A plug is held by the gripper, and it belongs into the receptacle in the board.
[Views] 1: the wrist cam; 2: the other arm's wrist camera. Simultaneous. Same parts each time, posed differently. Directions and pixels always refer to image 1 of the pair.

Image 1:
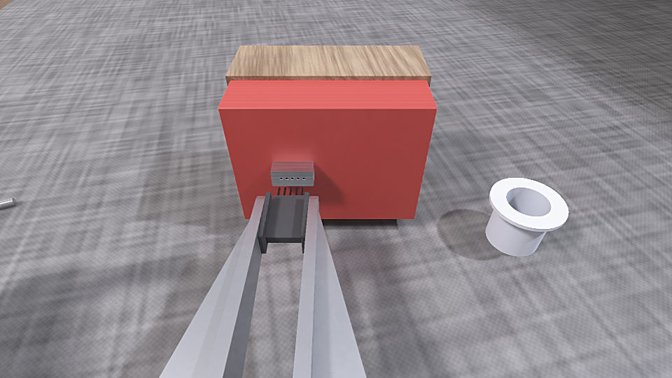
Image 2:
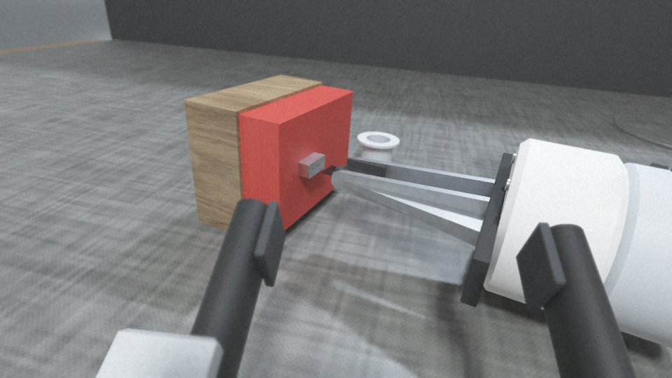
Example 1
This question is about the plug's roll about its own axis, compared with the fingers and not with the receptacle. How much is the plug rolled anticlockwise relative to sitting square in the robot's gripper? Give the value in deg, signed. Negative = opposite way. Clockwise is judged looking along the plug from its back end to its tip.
0

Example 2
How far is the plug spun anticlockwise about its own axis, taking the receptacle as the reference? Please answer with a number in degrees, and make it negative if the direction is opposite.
0

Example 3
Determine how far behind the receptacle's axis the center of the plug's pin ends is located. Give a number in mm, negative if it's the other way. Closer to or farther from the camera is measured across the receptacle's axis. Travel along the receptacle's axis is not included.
0.0
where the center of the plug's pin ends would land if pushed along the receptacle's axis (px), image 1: (292, 178)
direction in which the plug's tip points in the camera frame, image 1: [0.00, -0.67, 0.74]
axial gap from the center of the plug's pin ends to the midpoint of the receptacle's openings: 6.1 mm

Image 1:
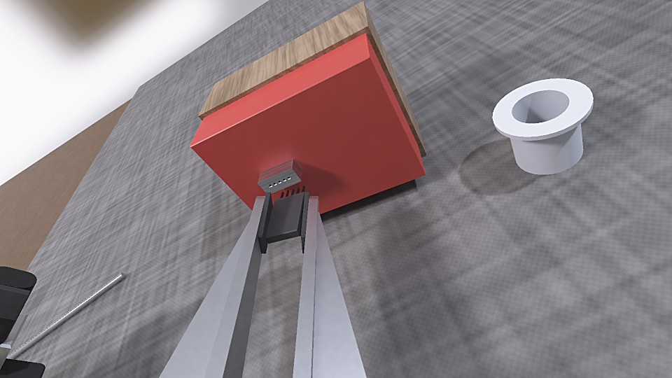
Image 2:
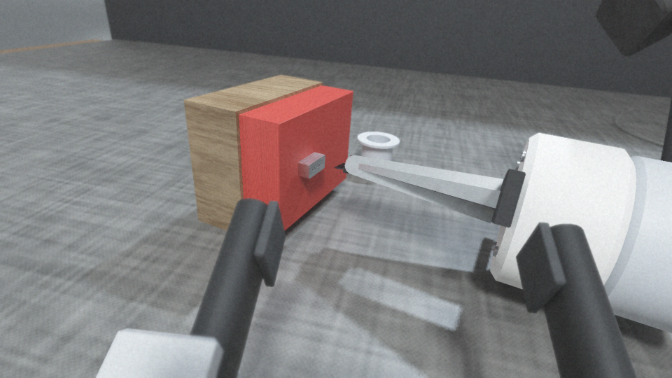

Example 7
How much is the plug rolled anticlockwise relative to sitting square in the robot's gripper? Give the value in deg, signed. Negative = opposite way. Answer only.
+21

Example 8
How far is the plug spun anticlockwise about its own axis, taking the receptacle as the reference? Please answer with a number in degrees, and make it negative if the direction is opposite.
-7

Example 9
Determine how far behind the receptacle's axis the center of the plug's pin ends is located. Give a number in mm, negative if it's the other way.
-5.3
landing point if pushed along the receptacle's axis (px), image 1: (295, 175)
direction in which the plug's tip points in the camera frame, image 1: [0.05, -0.61, 0.79]
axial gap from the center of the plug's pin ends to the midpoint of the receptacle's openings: 9.5 mm

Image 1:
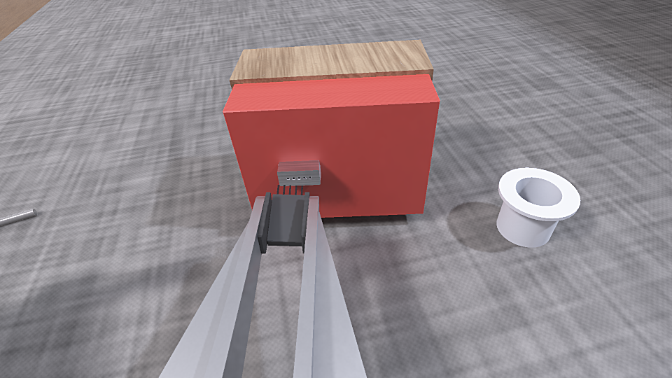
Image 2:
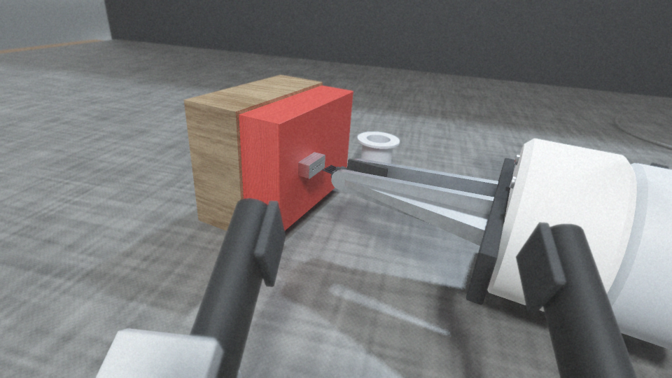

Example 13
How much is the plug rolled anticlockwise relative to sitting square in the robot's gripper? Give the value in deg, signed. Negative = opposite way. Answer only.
-4

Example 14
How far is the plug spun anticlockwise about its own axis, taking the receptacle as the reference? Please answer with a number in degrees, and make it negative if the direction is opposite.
-7

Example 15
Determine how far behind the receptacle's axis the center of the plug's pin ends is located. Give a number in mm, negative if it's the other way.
-1.7
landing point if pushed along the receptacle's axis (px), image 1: (291, 174)
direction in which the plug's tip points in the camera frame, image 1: [-0.01, -0.77, 0.64]
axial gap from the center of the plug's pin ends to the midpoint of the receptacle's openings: 7.5 mm

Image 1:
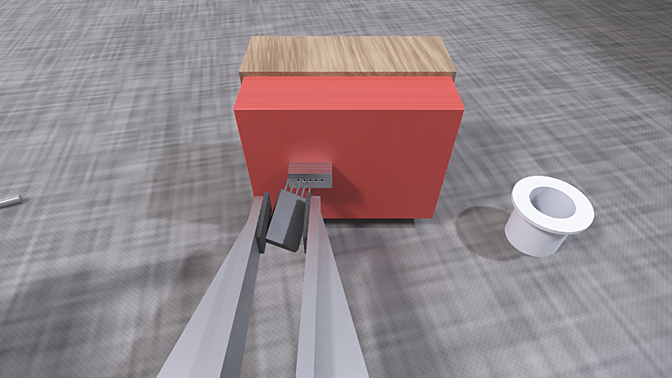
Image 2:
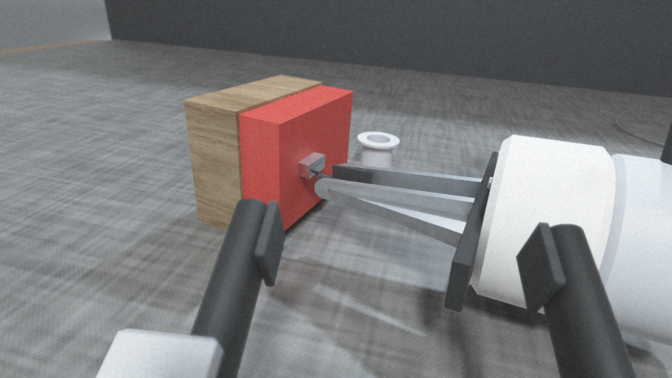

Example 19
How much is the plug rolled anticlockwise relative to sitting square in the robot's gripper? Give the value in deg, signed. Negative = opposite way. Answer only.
-25

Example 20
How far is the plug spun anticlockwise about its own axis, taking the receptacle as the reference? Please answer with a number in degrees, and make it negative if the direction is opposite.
-27

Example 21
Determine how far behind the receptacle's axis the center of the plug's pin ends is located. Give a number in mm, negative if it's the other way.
+1.4
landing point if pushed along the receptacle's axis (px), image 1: (299, 182)
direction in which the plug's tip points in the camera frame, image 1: [0.19, -0.83, 0.52]
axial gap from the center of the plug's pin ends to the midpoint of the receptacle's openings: 1.2 mm

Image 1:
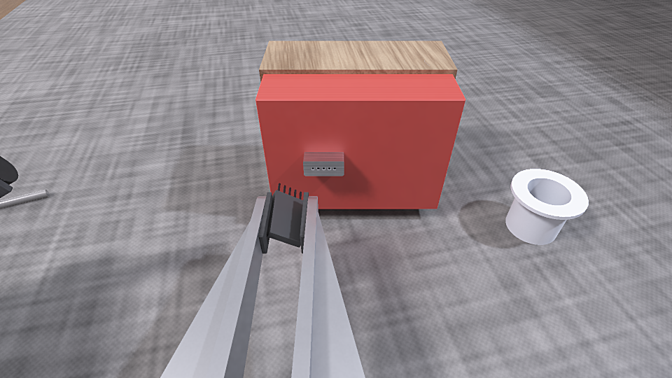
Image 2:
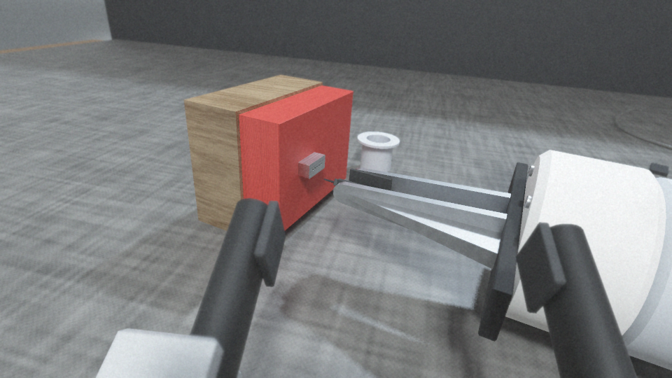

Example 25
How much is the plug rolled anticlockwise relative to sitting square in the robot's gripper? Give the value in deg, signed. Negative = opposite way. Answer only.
-30

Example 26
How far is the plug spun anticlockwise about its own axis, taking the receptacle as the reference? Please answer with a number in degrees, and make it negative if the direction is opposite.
-30
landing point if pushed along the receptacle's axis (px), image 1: (293, 167)
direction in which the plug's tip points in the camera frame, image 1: [-0.02, -0.67, 0.74]
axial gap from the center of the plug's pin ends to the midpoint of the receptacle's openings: 14.2 mm

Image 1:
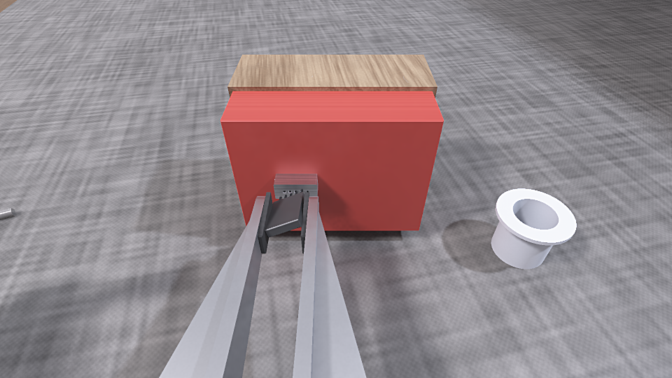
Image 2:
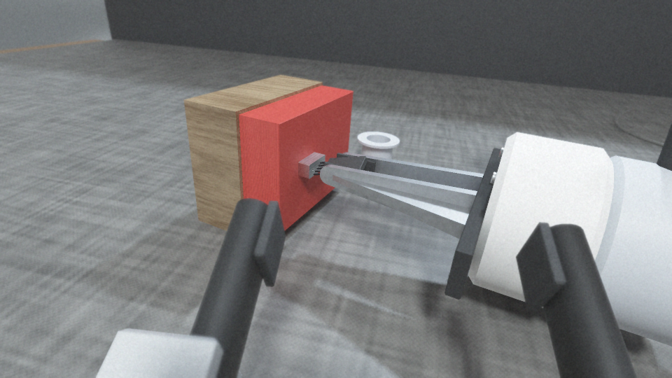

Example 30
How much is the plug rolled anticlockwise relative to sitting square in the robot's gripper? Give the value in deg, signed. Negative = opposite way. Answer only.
+21

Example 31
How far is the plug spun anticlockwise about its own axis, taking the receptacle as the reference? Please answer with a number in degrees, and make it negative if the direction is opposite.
+21

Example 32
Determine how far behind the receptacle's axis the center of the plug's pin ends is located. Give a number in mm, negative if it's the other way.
+0.6
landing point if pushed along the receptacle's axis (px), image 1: (291, 192)
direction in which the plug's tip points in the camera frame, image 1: [0.00, -0.43, 0.90]
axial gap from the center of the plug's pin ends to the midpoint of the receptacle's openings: 0.8 mm
